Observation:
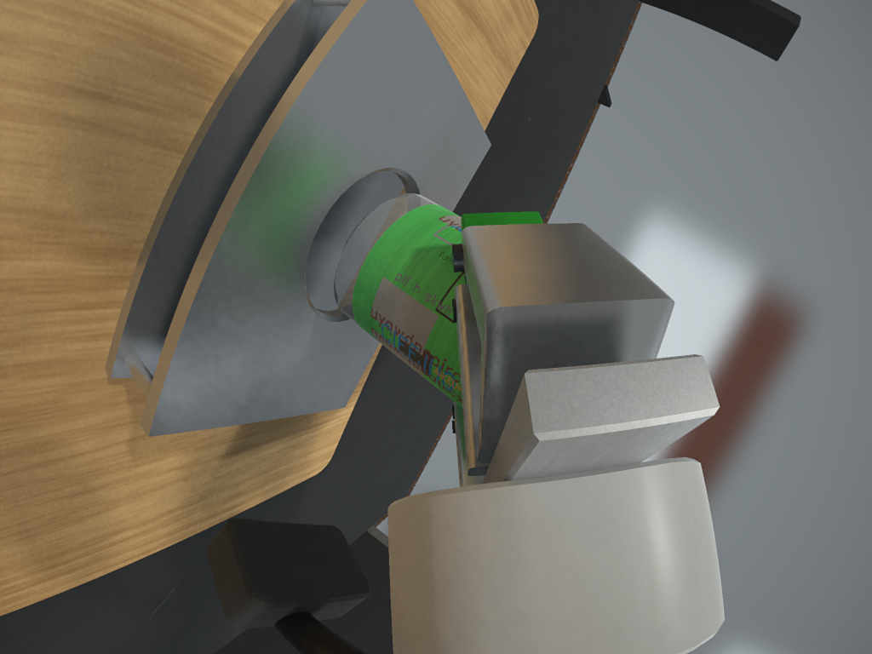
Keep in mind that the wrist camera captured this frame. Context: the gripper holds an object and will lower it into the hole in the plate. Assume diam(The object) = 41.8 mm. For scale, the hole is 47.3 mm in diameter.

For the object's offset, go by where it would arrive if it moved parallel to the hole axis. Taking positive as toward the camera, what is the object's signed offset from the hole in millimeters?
-2.9 mm
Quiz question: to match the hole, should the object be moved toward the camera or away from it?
Toward it
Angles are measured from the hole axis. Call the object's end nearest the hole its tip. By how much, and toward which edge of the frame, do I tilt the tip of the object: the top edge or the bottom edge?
4° toward the bottom edge
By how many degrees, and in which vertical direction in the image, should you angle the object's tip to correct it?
4° down
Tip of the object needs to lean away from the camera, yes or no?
No
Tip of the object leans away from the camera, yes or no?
Yes
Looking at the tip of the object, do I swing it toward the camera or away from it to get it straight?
Toward
